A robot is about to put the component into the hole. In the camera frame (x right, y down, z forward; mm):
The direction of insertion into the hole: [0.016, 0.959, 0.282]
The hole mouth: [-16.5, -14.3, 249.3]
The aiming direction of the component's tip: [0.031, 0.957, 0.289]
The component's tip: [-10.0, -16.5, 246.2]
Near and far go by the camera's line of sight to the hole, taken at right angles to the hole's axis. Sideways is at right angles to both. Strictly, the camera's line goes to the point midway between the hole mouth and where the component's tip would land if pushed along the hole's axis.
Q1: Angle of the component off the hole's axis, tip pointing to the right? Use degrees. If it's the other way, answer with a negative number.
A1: 1
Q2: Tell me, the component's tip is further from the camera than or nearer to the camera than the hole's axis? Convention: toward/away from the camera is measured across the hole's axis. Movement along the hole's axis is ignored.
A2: nearer
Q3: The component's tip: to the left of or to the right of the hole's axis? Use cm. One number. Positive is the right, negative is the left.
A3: 0.6
